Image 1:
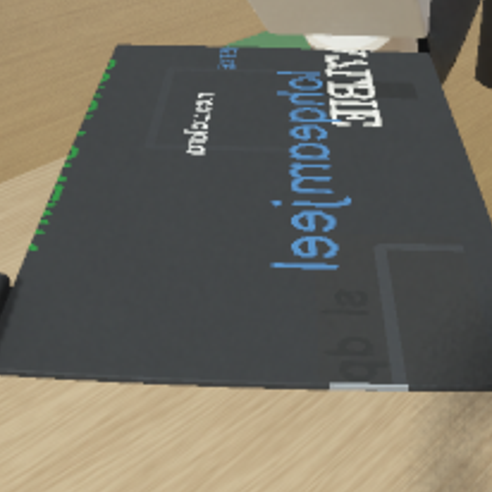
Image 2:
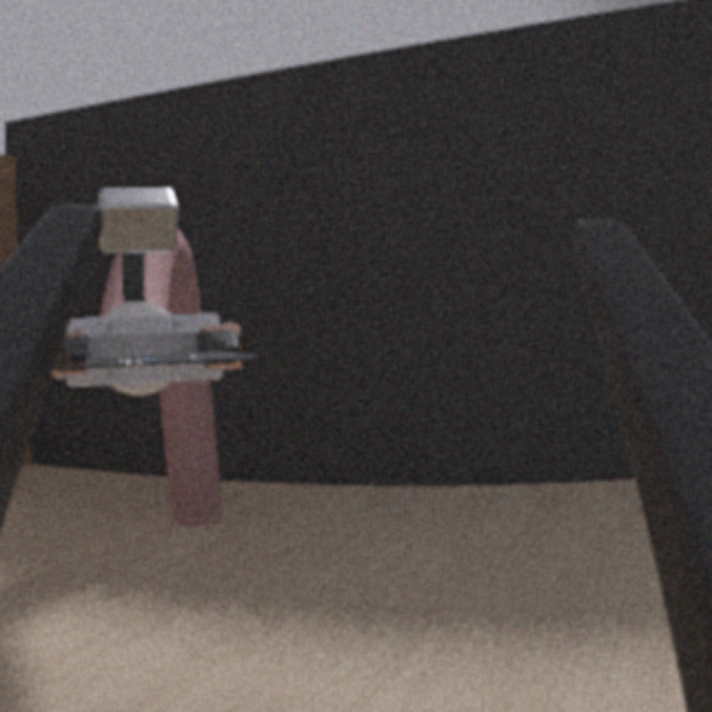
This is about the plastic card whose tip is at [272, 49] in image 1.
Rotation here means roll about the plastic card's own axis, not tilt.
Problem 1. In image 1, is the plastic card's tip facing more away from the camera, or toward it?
Away
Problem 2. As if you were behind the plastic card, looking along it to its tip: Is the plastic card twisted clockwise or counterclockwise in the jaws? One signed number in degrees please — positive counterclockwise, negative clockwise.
0
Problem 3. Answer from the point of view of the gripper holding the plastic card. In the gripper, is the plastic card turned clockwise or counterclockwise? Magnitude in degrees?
0°
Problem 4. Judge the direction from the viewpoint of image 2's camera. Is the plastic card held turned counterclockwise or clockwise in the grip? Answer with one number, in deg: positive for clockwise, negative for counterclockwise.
0
